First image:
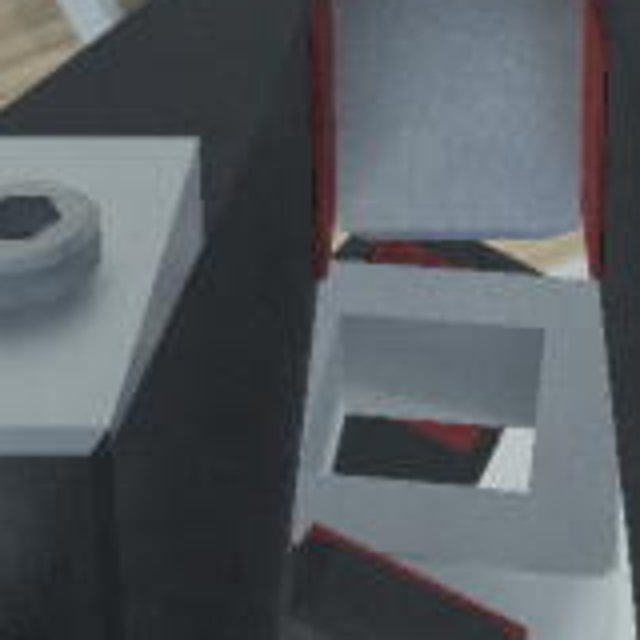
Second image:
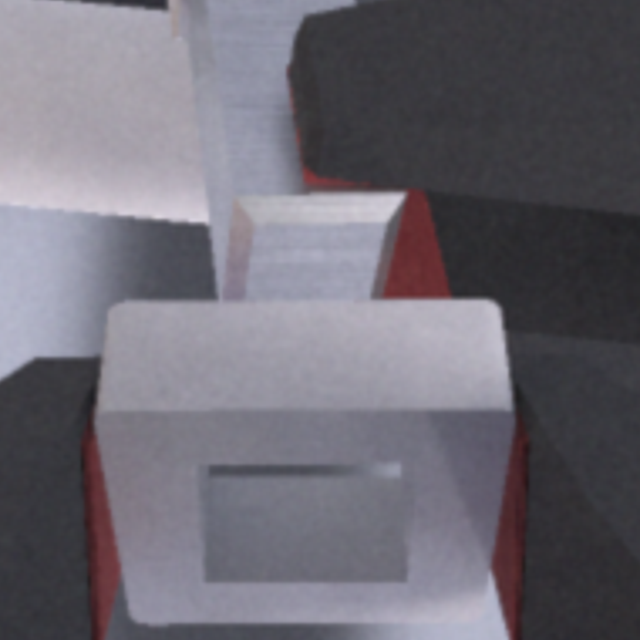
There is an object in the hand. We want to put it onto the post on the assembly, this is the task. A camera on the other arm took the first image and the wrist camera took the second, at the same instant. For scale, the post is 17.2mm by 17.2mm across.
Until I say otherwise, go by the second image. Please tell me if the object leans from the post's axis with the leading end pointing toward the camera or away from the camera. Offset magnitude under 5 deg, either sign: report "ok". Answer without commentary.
ok
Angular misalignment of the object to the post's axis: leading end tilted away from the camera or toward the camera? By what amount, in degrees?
1 deg away
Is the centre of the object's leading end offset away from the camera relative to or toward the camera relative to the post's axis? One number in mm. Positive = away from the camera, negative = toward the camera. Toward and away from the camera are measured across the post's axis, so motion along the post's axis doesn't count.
-3.4
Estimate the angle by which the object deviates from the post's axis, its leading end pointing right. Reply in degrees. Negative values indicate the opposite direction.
7
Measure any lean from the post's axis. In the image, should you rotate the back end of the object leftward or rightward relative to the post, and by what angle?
Rightward, 7°
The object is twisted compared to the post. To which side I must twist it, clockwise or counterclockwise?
Clockwise
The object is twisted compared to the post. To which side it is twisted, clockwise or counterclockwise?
Counterclockwise
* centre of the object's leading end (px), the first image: x=427, y=395
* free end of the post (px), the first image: x=458, y=192
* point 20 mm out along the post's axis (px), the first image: x=458, y=421
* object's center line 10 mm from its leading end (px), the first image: x=429, y=490
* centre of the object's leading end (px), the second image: x=304, y=418
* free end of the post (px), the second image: x=313, y=269
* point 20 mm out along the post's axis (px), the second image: x=343, y=429
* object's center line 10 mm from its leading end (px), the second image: x=305, y=514
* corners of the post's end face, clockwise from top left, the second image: x=254, y=223, x=386, y=222, x=366, y=311, x=242, y=314
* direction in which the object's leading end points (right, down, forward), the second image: [0.00, -0.71, 0.71]
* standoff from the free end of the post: 20.5 mm
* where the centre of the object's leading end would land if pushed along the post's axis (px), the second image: x=277, y=252
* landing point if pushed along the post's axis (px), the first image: x=426, y=167
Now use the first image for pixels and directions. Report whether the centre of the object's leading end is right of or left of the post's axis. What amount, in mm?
2.5 mm left
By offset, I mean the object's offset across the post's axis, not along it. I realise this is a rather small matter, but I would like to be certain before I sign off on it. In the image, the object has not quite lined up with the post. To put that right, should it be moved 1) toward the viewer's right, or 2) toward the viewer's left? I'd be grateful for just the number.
1
